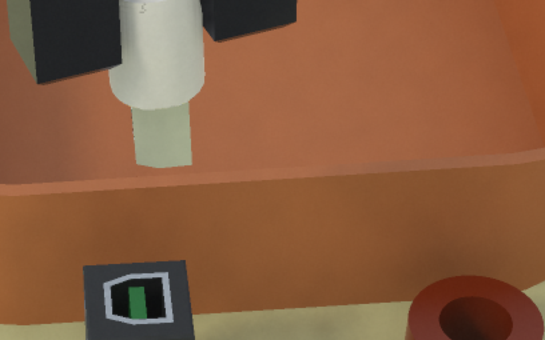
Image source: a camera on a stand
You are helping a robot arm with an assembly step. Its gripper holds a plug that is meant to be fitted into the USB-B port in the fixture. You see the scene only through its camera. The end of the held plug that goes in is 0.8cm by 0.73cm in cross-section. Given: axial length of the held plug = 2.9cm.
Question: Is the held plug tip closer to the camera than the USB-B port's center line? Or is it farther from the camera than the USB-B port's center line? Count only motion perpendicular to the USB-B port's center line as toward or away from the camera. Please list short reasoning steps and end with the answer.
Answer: Bottom at (162,147), USB-B port at (137,298)
Gap along the axis ≈ 24.4 mm
Pushed straight in, it lands at (161,277)
Its miss has a component of 21.0 px farther from the camera
Scale that way ≈ 4.93 px/mm
Offset = 21.0 / 4.93 = 4.3 mm
Final answer: farther

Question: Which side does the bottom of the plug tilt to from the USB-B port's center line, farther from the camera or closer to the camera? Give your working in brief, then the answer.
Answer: Bottom at (162,147)
20 mm back along its center line: (153,34)
If it were straight, that would be at (162,26)
The difference has a component of 7.3 px closer to the camera
At about 4.87 px/mm, that's 7.3 / 4.87 = 1.5 mm
Its top leans asin(1.5 / 20) = 4° that way, so its bottom points farther from the camera
Final answer: farther

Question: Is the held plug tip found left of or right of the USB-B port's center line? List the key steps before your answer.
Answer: Bottom at (162,147), USB-B port at (137,298)
Gap along the axis ≈ 24.4 mm
Pushed straight in, it lands at (161,277)
Its miss has a component of 23.9 px right
Scale that way ≈ 7.01 px/mm
Offset = 23.9 / 7.01 = 3.4 mm
Final answer: right

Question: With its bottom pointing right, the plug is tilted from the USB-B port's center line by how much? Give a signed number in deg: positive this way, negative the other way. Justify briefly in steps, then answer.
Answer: Bottom at (162,147)
20 mm back along its center line: (153,34)
If it were straight, that would be at (162,26)
The difference has a component of 8.8 px left
At about 7.98 px/mm, that's 8.8 / 7.98 = 1.1 mm
Its top leans asin(1.1 / 20) = 3° that way, so its bottom points right
Final answer: 3

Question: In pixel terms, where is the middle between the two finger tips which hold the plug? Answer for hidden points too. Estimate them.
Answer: (153,38)

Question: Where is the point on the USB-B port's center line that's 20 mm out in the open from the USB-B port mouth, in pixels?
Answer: (136,193)

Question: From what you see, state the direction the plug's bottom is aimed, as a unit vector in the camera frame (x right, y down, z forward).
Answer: [0.10, 0.61, 0.79]

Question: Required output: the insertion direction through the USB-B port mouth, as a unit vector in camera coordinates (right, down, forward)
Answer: [0.05, 0.67, 0.74]

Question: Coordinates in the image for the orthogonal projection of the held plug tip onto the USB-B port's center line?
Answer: (136,169)
